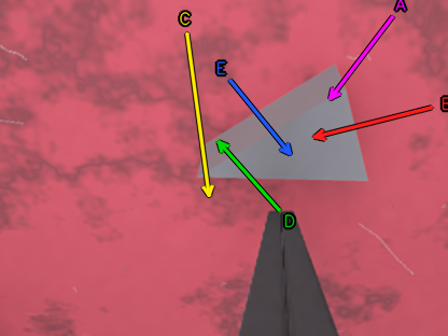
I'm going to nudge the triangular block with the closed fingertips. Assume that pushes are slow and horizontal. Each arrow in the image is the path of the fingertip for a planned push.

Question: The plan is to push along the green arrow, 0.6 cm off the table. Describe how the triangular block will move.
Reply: It slides, and turns clockwise by about 25° (seen from above).
